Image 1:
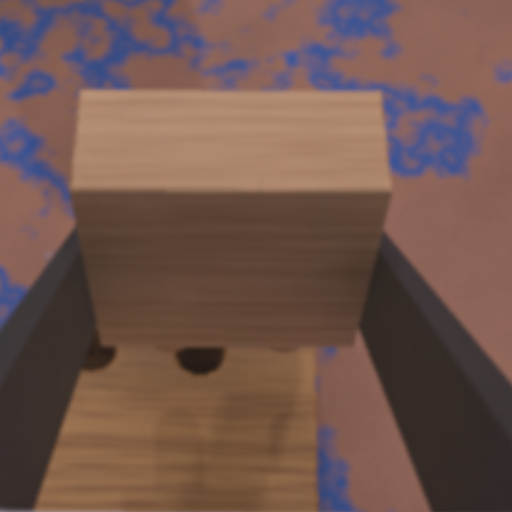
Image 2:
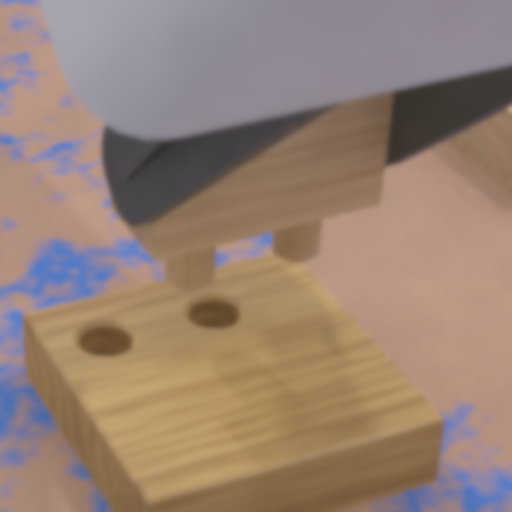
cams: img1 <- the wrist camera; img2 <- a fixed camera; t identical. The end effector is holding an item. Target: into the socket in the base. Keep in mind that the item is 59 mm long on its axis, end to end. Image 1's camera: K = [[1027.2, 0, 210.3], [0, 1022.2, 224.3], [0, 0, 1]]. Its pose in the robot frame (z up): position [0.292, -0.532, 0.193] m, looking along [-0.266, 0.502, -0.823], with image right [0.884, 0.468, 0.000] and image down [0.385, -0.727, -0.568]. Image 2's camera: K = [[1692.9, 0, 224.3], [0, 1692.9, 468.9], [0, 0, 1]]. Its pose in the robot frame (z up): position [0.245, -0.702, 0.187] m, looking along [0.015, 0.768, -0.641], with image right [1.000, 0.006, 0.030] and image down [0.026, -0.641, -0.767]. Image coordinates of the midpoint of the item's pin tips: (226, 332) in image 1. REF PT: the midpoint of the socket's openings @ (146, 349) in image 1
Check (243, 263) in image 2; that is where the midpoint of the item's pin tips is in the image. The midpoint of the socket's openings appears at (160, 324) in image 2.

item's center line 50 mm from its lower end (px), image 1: (229, 176)
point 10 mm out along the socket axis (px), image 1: (143, 324)
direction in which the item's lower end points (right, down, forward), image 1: [0.00, 0.55, 0.84]
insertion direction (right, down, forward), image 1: [0.00, 0.57, 0.82]
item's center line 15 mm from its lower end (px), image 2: (247, 191)
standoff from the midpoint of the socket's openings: 9.1 mm
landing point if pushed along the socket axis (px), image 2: (241, 306)
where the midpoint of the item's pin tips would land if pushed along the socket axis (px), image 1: (226, 355)
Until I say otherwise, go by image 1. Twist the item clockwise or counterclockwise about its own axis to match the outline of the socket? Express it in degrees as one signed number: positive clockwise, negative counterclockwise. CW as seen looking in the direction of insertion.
1
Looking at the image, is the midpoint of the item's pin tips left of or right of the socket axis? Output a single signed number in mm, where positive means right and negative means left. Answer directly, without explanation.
15.5
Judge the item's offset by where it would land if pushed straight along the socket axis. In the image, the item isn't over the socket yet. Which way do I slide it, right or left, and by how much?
Left, 15.5 mm
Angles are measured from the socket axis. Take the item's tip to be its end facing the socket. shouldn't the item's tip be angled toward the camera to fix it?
yes
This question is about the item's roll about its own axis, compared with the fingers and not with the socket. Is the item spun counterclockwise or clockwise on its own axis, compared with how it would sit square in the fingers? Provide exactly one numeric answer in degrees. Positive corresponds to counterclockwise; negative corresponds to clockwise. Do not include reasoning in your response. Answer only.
0
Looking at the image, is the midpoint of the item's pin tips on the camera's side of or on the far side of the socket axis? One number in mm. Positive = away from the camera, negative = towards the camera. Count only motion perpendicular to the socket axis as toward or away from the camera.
-2.1
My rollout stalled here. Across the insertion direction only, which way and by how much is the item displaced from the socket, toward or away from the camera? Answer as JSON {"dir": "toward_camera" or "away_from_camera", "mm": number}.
{"dir": "toward_camera", "mm": 2.1}
